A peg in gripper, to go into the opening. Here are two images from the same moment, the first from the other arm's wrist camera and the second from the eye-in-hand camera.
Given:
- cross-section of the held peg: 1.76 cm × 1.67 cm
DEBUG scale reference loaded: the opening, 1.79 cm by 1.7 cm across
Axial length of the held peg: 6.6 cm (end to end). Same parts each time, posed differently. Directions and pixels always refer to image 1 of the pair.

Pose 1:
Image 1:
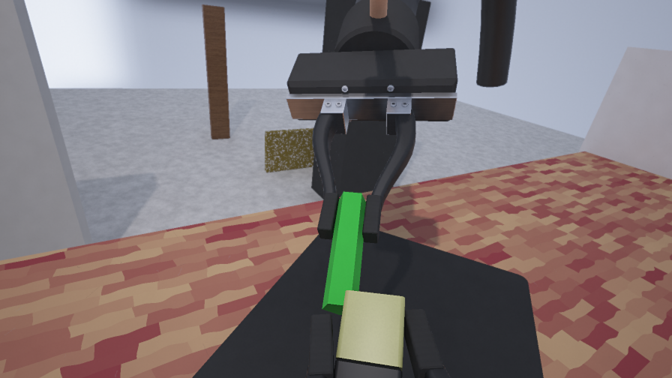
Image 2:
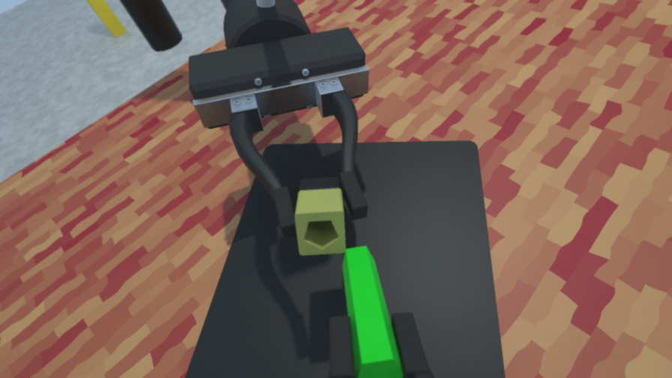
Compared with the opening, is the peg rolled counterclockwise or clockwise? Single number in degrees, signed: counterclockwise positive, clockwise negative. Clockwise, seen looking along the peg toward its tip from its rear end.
6
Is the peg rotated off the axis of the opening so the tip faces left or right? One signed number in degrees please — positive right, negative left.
2
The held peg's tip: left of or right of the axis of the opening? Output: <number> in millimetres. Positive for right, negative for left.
-16.3

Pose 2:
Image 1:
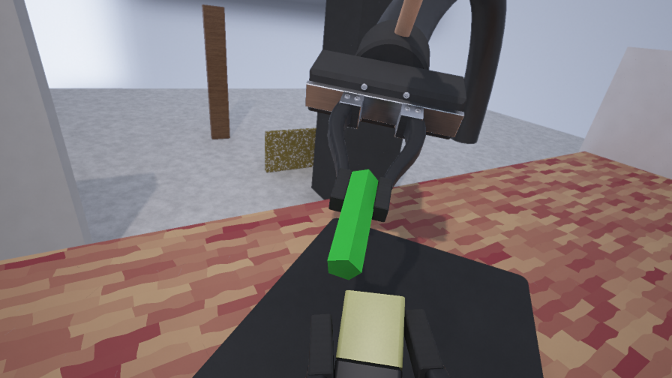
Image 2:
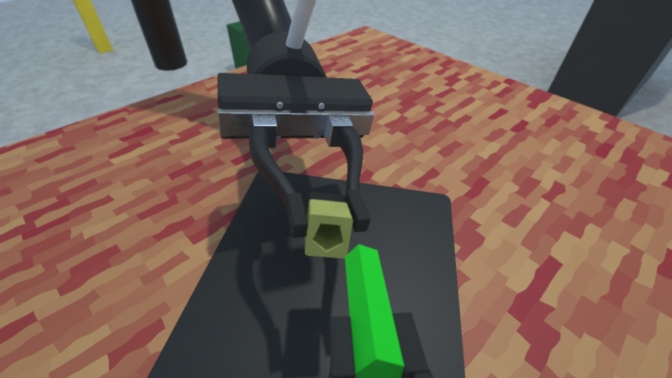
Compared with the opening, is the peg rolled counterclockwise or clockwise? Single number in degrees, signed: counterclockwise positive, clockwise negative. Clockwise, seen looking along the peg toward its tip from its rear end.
-14
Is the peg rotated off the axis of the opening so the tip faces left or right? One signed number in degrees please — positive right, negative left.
-3
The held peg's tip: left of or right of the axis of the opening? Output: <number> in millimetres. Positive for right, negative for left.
-16.9

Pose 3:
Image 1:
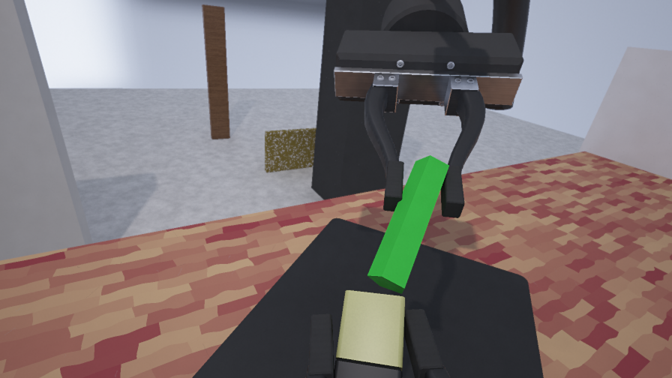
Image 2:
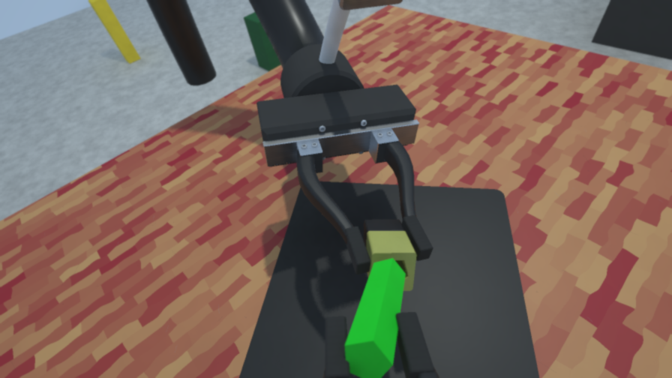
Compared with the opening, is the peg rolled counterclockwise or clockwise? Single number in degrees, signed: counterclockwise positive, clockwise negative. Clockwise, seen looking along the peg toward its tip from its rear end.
23
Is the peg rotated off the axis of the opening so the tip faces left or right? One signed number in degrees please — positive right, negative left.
-17
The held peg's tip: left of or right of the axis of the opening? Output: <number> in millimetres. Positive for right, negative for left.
4.2

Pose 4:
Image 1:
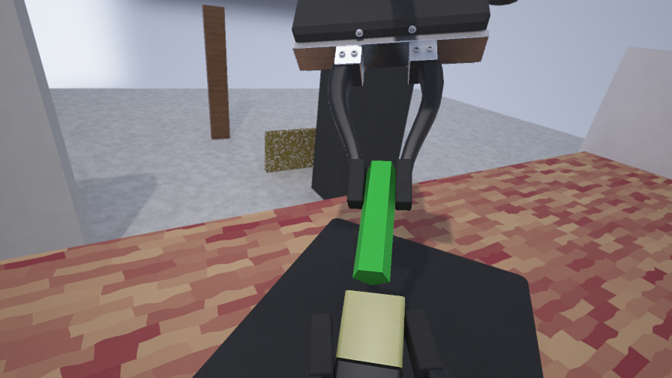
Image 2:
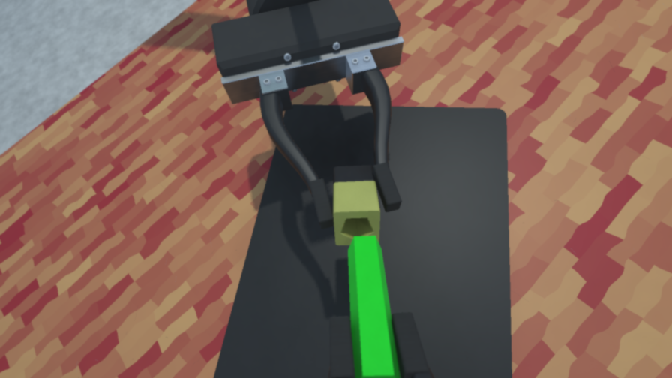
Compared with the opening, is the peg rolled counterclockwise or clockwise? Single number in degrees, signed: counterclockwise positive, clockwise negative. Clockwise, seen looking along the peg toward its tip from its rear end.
0
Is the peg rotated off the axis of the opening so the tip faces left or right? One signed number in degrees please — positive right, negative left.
0
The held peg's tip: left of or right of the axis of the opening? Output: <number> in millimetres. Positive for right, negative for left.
-3.3
